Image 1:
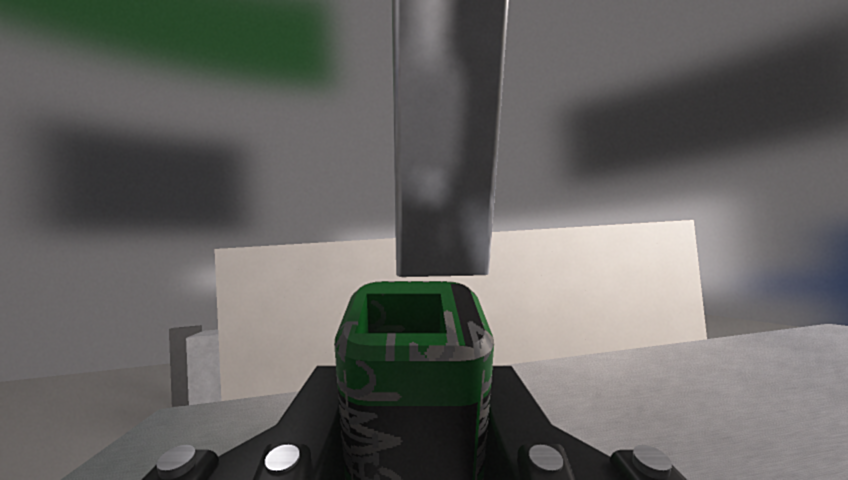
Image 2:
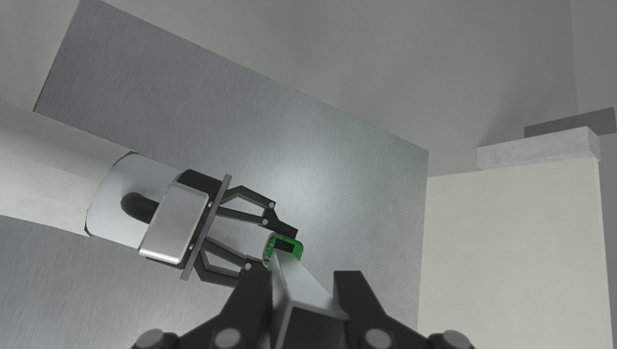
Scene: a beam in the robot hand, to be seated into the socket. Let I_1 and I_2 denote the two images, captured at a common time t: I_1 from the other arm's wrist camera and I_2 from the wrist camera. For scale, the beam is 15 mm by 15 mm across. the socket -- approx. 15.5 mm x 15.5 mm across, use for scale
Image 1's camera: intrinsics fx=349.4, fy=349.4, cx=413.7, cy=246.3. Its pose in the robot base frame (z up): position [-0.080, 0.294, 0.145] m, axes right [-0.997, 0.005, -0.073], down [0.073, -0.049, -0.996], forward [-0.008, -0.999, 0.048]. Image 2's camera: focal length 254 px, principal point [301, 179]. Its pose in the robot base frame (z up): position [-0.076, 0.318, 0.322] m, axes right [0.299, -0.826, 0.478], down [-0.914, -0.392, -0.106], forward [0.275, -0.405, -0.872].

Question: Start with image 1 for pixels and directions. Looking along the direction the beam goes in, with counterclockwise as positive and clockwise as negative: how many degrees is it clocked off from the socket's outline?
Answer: 3°

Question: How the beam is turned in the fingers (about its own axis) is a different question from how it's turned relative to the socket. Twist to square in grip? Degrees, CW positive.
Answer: -16°

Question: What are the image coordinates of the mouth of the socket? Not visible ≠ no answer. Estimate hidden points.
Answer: [402, 311]

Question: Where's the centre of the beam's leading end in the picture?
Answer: [437, 260]

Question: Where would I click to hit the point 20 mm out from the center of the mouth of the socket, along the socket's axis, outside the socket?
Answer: [401, 205]

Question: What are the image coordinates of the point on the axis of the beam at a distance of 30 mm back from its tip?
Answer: [442, 74]

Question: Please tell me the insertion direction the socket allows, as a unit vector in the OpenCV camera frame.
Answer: [0.00, 0.95, 0.31]

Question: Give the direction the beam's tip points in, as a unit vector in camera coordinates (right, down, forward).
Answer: [0.00, 0.95, 0.31]

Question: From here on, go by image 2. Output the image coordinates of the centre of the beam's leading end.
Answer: [280, 260]

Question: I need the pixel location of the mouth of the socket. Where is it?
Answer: [282, 250]

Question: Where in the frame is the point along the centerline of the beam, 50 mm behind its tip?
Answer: [284, 273]

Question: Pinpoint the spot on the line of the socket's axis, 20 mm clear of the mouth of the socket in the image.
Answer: [284, 253]

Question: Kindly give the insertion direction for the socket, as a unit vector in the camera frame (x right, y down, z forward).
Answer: [-0.14, 0.18, 0.97]

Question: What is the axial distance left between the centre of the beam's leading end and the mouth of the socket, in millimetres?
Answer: 10.2 mm

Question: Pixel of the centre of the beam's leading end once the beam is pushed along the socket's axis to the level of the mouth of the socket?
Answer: [279, 259]

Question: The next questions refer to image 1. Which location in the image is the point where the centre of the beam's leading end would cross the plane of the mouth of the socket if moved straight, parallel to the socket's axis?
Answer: [436, 311]
